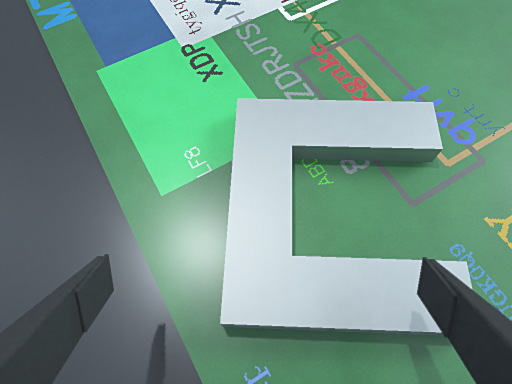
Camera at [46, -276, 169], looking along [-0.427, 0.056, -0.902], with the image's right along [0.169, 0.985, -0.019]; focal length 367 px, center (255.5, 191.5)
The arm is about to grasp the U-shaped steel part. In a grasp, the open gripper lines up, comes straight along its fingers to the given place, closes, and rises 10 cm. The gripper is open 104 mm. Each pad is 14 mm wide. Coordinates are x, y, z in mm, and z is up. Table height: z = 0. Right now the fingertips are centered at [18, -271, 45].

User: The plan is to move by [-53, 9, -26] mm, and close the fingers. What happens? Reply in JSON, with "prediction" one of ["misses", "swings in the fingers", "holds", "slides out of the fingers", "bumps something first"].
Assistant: {"prediction": "misses"}
